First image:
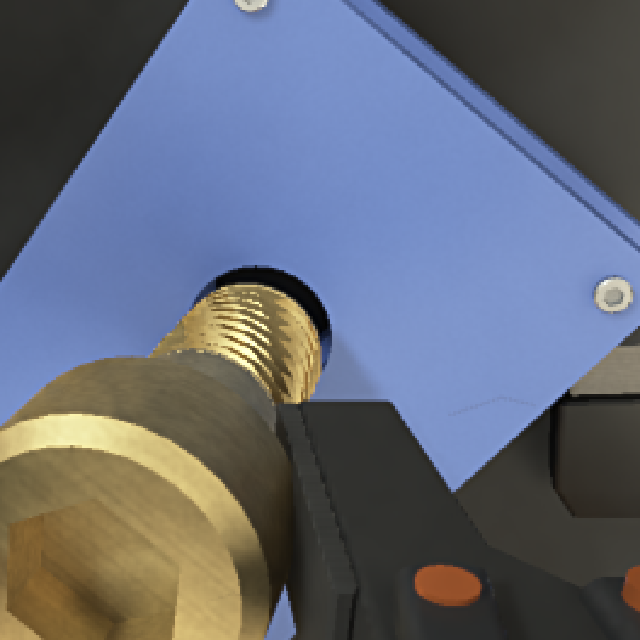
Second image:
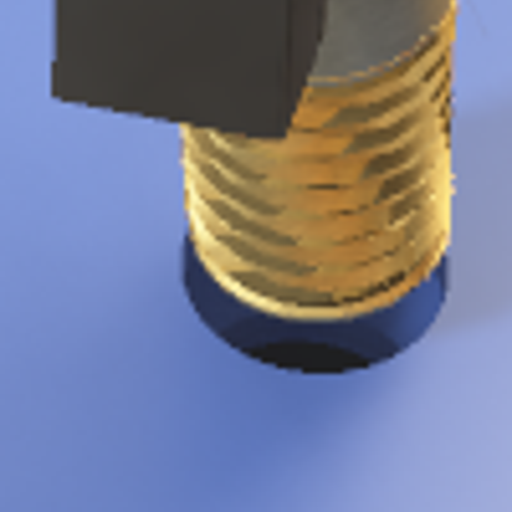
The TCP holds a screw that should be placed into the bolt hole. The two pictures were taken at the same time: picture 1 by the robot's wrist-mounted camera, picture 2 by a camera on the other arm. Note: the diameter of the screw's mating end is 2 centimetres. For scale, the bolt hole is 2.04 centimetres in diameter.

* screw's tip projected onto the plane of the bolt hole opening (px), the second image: [314, 266]

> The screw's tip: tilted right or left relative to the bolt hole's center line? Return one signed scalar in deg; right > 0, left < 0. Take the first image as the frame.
+4

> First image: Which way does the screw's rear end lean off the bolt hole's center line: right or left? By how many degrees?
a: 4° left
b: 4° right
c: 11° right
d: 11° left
a
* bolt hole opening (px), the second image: [314, 265]
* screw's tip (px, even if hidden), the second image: [317, 220]
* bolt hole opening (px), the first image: [257, 337]
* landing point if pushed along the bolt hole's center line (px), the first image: [256, 337]
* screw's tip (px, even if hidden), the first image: [250, 352]
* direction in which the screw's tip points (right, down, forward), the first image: [0.32, -0.43, 0.84]
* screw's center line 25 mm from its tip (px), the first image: [202, 422]
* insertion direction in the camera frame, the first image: [0.26, -0.48, 0.84]
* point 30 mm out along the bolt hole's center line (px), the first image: [218, 431]

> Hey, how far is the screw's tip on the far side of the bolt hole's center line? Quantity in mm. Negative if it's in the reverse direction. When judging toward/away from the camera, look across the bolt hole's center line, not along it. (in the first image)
0

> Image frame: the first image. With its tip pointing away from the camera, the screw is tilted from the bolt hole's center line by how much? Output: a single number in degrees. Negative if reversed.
+1

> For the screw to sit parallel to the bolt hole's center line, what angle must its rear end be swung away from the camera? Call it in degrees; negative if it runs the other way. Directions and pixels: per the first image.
+1
